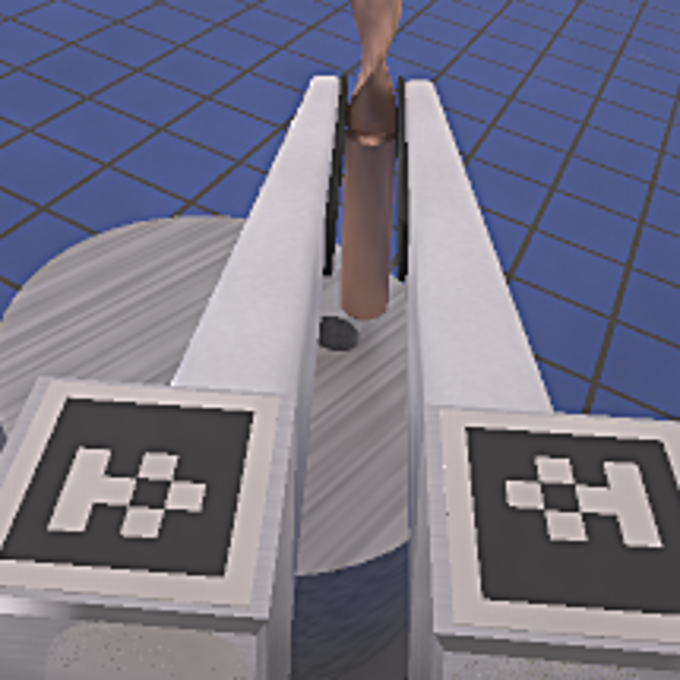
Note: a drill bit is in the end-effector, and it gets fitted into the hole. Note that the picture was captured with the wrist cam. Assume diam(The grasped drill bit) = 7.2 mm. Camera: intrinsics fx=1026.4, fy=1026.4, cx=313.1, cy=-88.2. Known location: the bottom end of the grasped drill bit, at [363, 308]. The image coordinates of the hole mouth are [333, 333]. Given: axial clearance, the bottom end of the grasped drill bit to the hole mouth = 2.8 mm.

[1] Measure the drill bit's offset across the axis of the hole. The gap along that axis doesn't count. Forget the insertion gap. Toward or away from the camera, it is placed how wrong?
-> Too far away from the camera
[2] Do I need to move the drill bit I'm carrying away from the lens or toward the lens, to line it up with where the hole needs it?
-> I need to move it toward the lens.
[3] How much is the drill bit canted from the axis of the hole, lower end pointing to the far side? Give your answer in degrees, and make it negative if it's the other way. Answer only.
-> -1
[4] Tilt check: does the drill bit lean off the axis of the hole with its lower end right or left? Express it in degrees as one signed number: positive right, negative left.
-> 9
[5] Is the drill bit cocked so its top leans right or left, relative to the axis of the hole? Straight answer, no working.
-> Left
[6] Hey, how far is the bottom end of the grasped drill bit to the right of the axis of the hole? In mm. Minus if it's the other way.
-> 3.4
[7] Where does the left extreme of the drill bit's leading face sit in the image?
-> [344, 306]
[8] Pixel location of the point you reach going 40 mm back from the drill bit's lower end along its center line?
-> [373, 56]
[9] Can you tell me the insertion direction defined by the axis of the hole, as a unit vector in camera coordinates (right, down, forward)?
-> [-0.18, 0.94, 0.28]
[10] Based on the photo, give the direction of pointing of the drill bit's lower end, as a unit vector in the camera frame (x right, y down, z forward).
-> [-0.02, 0.97, 0.24]
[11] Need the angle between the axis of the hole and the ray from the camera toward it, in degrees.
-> 52°
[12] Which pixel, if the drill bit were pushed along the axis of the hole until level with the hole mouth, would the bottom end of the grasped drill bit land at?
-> [360, 324]
